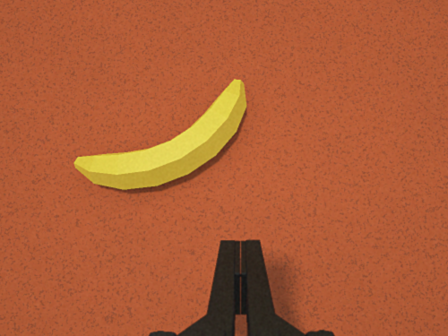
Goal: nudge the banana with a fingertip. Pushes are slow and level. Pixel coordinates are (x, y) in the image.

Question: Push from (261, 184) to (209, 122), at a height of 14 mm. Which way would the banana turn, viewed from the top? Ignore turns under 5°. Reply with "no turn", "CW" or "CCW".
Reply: CCW
